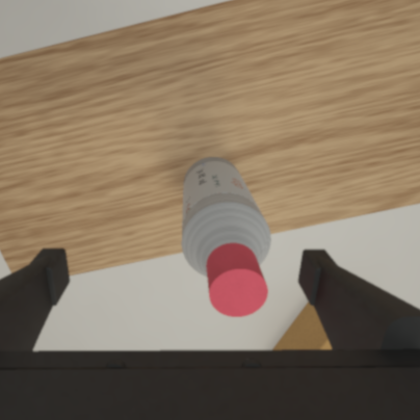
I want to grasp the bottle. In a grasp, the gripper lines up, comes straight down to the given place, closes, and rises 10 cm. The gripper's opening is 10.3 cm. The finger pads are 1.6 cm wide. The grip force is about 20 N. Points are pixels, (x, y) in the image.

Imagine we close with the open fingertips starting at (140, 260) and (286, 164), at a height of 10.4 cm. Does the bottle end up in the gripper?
No
